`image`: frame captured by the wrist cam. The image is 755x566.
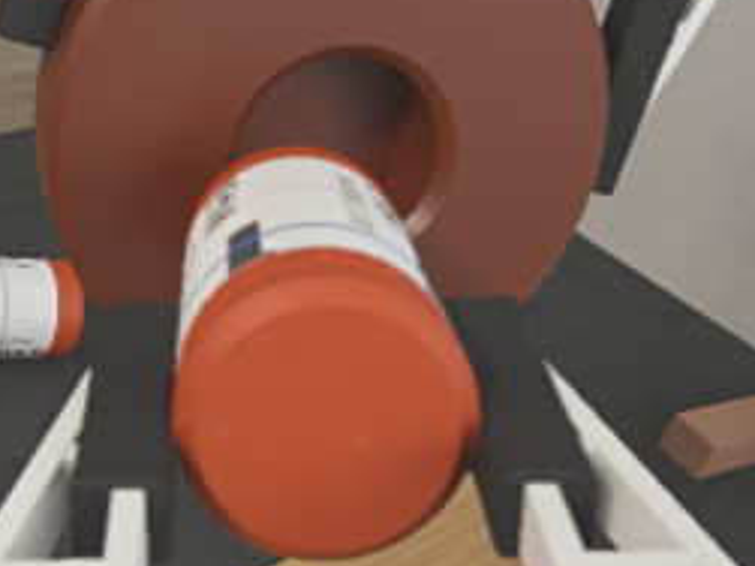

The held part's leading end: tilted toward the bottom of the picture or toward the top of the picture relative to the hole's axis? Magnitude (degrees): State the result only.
Down, 7°
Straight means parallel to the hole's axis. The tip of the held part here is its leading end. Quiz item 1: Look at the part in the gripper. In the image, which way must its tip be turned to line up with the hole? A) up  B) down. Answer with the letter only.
A
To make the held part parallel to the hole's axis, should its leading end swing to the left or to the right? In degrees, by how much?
Left, 13°
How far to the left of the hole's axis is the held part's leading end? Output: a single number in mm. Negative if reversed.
11.3
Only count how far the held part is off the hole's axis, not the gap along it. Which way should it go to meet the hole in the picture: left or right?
Right
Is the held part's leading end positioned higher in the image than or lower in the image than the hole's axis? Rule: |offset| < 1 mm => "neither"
Lower
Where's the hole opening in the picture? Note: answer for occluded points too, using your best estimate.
(343, 162)
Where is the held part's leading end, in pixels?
(293, 246)
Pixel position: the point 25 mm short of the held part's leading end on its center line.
(304, 305)
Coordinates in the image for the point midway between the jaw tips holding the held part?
(309, 333)
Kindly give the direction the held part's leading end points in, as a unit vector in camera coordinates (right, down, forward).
[0.00, -0.25, 0.97]
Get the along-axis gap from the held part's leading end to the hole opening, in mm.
13.8 mm
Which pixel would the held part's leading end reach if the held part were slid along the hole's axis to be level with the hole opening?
(266, 209)
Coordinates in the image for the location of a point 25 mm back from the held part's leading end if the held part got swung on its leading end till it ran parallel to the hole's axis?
(351, 327)
